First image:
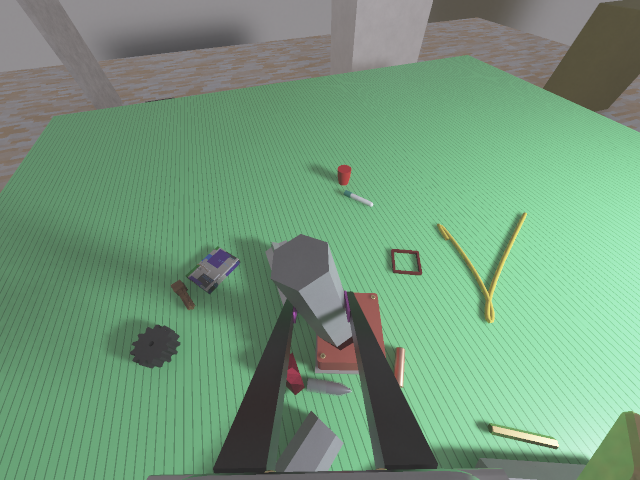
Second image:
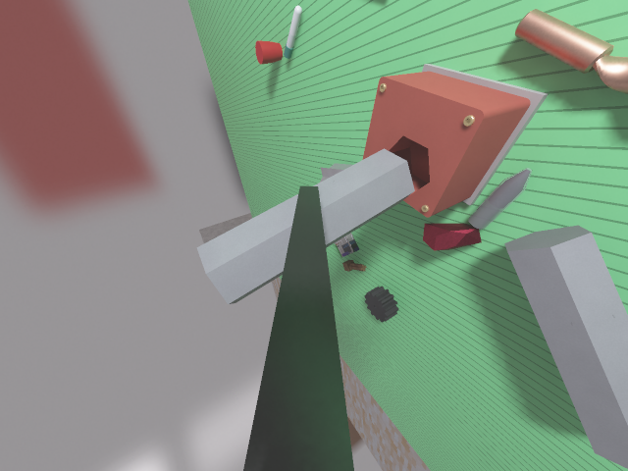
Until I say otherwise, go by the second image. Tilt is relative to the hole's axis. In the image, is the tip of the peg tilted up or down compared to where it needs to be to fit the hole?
up
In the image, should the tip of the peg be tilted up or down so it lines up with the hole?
down
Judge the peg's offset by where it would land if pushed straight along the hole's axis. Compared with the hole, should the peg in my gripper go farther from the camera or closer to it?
It should go closer to the camera.
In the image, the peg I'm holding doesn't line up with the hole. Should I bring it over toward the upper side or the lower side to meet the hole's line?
upper
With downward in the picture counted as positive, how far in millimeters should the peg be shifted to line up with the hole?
-3.1 mm
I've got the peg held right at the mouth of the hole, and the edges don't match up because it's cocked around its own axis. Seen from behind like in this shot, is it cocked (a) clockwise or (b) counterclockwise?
b
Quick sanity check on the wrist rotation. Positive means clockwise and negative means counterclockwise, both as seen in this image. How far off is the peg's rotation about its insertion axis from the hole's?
-2.2°
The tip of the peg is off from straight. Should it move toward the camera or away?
away
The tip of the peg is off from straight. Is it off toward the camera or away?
toward
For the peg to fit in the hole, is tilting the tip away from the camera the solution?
Yes
